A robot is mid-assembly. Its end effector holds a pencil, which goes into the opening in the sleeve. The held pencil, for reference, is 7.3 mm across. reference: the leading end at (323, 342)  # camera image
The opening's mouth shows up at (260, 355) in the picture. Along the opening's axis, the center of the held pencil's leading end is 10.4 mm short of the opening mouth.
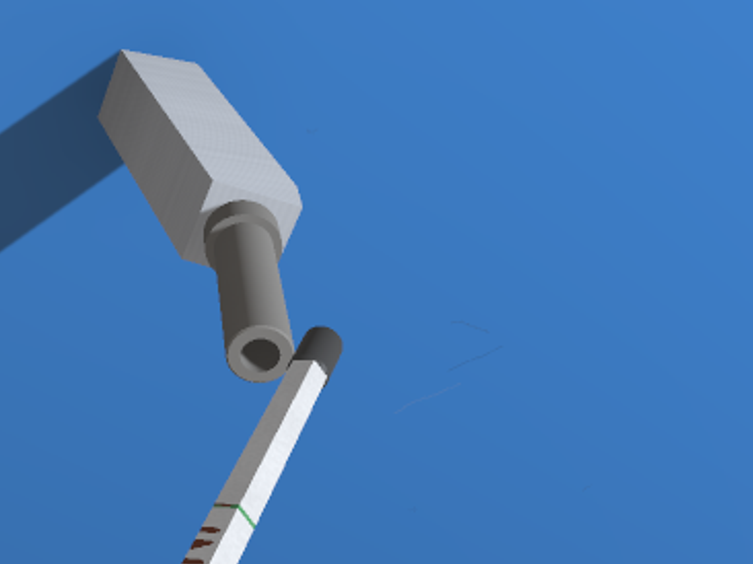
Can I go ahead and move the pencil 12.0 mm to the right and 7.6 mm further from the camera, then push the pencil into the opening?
Not yet. That move goes the wrong way. Tilt the pencil's rear end 18.0 deg to the right and 10.7 deg further from the camera, pivoting on its leading end. Shift the pencil 12.0 mm to the left and 7.6 mm further from the camera. Then guide it straight in.
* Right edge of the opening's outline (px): (280, 352)
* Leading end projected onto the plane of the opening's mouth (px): (316, 312)
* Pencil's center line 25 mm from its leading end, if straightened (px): (344, 425)
